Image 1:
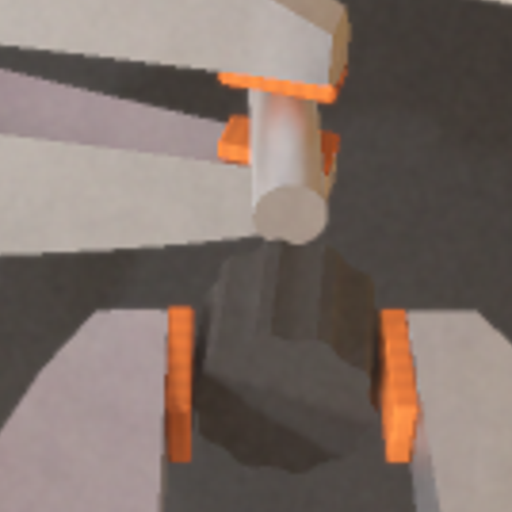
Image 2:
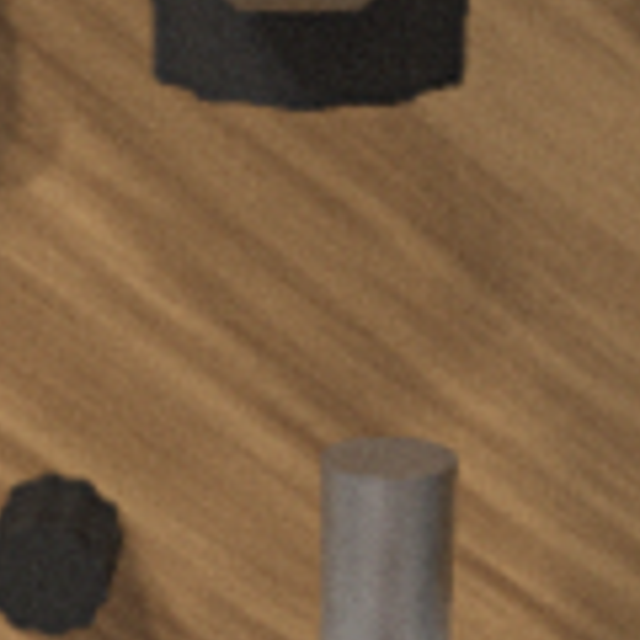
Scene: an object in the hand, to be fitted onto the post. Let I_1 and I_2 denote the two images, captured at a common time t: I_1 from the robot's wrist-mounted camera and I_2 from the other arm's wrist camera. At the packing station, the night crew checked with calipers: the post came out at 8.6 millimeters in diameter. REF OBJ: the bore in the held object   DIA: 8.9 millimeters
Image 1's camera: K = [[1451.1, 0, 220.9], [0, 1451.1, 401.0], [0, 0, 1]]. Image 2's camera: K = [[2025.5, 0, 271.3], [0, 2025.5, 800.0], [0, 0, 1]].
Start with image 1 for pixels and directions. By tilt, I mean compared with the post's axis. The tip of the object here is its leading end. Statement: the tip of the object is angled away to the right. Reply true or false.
true

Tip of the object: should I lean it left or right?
Left.

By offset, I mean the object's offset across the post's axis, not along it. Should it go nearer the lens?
No
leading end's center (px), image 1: (292, 310)
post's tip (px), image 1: (290, 215)
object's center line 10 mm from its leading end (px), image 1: (285, 376)
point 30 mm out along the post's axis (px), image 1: (301, 395)
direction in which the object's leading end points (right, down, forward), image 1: [0.10, -0.68, 0.73]
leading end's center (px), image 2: (310, 69)
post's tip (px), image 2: (389, 457)
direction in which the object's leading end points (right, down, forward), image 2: [0.00, 0.83, 0.55]
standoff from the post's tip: 22.9 mm
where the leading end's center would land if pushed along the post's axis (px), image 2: (307, 461)
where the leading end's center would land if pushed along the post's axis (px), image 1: (284, 178)

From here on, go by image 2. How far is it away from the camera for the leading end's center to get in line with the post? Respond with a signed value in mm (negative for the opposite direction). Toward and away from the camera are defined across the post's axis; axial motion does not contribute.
1.1
